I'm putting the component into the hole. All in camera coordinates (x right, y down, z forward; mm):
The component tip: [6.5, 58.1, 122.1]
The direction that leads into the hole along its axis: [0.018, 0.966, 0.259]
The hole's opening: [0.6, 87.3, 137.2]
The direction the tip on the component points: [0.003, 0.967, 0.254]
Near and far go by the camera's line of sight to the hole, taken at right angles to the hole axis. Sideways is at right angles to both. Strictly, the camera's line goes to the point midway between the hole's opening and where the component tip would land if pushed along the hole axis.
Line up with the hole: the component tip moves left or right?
left
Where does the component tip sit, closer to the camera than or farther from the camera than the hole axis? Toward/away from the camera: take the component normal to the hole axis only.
closer
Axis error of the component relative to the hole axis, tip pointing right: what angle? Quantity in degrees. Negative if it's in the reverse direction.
-1
